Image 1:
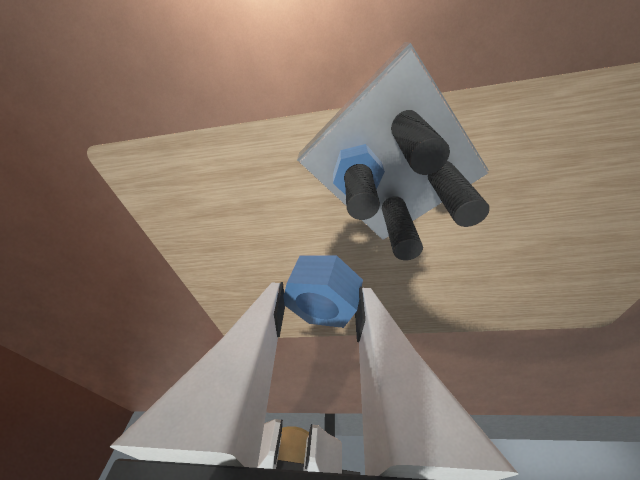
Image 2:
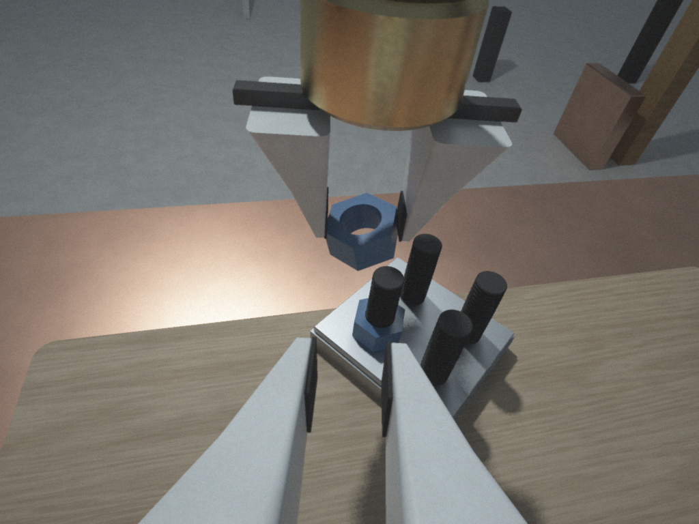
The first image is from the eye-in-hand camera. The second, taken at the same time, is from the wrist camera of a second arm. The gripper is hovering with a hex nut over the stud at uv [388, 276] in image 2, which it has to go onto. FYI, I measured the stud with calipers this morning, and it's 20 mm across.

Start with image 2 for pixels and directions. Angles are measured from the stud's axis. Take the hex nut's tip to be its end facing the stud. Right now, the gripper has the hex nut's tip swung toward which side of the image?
Right
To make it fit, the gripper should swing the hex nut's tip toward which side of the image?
Left
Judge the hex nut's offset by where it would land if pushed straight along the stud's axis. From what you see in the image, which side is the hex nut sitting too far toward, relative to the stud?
The left
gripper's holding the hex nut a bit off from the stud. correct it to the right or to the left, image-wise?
to the right
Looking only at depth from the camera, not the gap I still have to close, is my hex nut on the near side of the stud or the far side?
It's on the near side.
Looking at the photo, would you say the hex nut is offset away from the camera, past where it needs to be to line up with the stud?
No
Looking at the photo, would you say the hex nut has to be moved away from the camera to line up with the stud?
Yes
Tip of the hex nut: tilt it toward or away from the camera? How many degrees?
Toward, 6°
